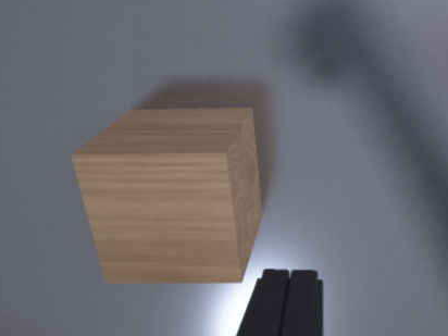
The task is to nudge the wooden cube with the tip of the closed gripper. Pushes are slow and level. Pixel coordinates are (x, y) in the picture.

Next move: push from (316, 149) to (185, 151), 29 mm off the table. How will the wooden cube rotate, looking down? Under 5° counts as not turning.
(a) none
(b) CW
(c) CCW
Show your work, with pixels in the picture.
In the picture, it goes mostly left.
The center of mass is at (182, 190). Projected to the push's height, it's at (179, 195).
The push's line passes above the center of mass.
Pushing left, above the center of mass, turns it counterclockwise.
Answer: c
